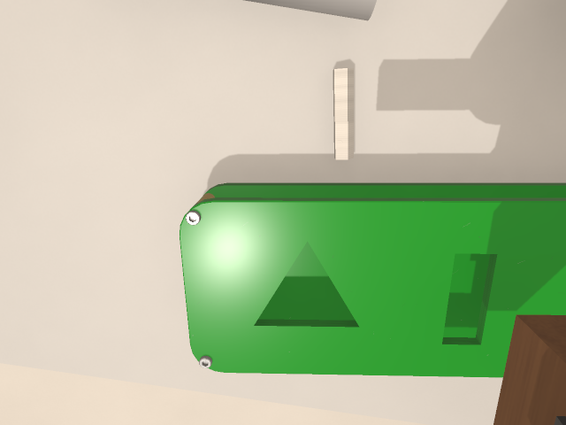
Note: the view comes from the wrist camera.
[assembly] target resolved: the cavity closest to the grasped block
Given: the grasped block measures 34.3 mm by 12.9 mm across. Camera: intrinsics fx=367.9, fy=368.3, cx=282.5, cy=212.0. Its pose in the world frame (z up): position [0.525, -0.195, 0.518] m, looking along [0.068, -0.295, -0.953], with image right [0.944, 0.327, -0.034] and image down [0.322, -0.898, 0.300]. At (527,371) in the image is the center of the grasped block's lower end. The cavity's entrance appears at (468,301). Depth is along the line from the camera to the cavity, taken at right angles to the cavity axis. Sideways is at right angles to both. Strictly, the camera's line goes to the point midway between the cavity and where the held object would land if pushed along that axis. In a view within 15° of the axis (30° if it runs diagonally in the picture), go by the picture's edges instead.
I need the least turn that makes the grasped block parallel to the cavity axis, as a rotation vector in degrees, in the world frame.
[0, 0, 0]
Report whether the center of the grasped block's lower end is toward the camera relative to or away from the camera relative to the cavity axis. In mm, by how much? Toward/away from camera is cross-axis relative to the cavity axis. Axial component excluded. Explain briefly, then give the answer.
Leading end at (527,371), cavity at (468,301)
Gap along the axis ≈ 33.4 mm
Pushed straight in, it lands at (468,301)
Its miss has a component of 0.5 px away from the camera
Scale that way ≈ 2.57 px/mm
Offset = 0.5 / 2.57 = 0.2 mm
Final answer: away, 0.2 mm
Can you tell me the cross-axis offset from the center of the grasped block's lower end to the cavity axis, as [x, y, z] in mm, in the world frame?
[-0.2, 0.1, 0.0]
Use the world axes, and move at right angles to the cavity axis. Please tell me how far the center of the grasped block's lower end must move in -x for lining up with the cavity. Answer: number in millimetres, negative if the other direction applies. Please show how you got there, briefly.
Move right ≈ 0.0 mm, along [0.49, 0.87, 0.00]
Move away from the camera ≈ -0.2 mm, along [0.87, -0.49, 0.00]
x: 0.0 × 0.49 + -0.2 × 0.87 = -0.2 mm
Final answer: 0.2
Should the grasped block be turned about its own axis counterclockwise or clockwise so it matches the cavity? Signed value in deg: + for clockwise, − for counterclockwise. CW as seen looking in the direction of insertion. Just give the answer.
0
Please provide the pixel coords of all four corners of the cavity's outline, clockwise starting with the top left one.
(455,253), (497,253), (480,344), (442,344)
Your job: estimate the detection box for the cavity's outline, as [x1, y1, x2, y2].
[442, 253, 497, 344]
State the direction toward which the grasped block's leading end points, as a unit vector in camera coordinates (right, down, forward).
[0.03, -0.30, 0.95]
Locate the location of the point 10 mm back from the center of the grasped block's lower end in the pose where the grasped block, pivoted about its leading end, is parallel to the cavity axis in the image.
(553,402)
